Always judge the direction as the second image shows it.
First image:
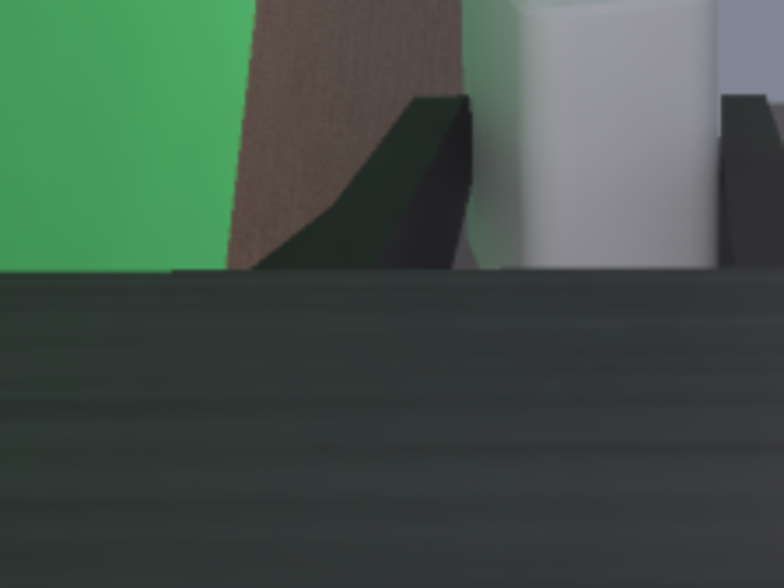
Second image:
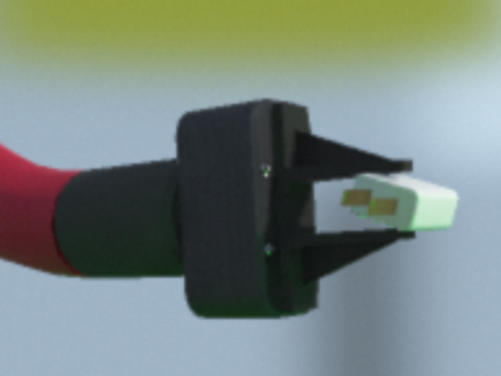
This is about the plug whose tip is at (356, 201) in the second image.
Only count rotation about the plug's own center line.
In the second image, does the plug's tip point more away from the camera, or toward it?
toward
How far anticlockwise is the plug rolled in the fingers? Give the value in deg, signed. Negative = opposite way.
-19.2
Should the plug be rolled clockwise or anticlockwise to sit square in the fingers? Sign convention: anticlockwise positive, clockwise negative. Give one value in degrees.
19.2
